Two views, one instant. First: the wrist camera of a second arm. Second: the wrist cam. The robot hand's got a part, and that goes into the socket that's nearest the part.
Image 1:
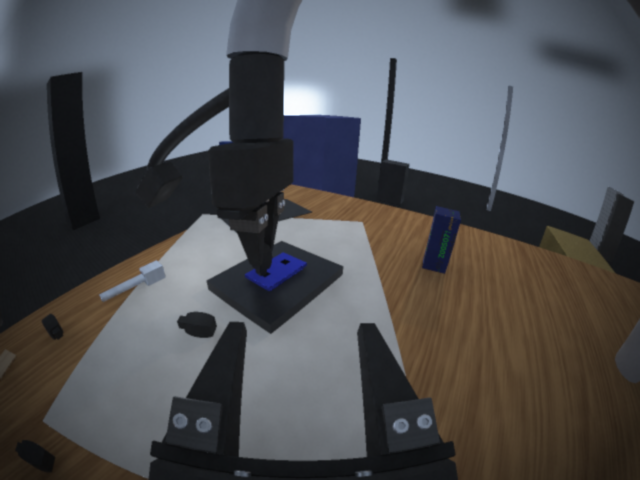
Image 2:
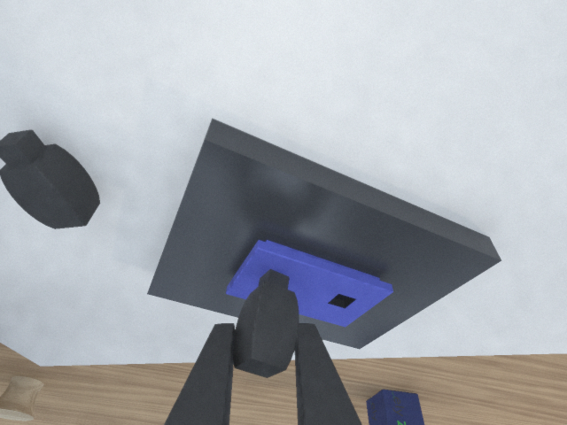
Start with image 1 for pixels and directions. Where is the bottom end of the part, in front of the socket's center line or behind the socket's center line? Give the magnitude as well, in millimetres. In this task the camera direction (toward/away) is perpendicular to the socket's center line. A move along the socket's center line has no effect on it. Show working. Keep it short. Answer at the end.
Image 1: tip at (261, 272), socket at (264, 274)
Image 2: tip at (274, 276), socket at (274, 281)
Let g be the gap along the axis, d the offset away from image 1's camera, and s the offset to the right in image 1
s ≈ -3.3 mm
In image 1 it looks 1.2 mm out along the axis: 0.82 g + 0.57 d = 1.2
In image 2 it looks -0.3 mm across the axis (right is positive): 0.91 d + 0.42 s = -0.3
Solving: g = 0.6 mm, d = 1.2 mm
Final answer: Behind, 1.2 mm
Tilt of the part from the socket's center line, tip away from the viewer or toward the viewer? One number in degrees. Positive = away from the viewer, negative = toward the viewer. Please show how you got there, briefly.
Tip at (261, 272)
10 mm back along its center line: (260, 264)
If it were straight, that would be at (260, 263)
The difference has a component of 0.6 px toward the viewer
At about 0.59 px/mm, that's 0.6 / 0.59 = 1.0 mm
Its back end leans asin(1.0 / 10) = 6° that way, so its tip points away from the viewer
Final answer: 6
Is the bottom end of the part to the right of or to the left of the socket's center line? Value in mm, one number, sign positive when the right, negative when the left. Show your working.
Tip at (261, 272), socket at (264, 274)
Gap along the axis ≈ 0.6 mm
Pushed straight in, it lands at (261, 273)
Its miss has a component of 3.5 px to the left
Scale that way ≈ 1.07 px/mm
Offset = 3.5 / 1.07 = 3.3 mm
Final answer: -3.3
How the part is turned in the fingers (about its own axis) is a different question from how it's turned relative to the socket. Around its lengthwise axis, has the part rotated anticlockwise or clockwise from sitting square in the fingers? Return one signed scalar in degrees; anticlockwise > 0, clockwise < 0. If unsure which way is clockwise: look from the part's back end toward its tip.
-27
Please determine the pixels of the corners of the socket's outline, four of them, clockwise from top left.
(258, 274), (264, 270), (271, 273), (264, 277)
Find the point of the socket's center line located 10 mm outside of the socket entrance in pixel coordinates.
(264, 265)
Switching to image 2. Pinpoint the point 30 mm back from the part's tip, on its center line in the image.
(260, 366)
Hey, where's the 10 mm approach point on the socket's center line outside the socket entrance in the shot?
(273, 306)
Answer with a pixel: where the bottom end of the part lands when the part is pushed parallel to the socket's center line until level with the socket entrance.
(274, 275)
